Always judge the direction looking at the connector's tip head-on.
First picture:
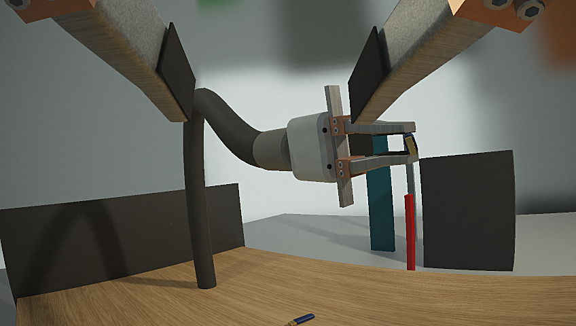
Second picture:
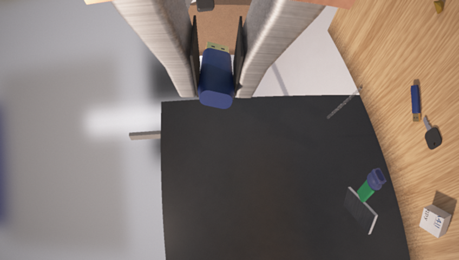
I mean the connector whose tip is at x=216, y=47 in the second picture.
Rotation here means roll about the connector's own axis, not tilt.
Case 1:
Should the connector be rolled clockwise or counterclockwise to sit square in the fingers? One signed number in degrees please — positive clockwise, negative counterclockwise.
14
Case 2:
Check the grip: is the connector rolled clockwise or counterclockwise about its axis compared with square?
counterclockwise
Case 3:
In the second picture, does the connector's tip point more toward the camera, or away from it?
away
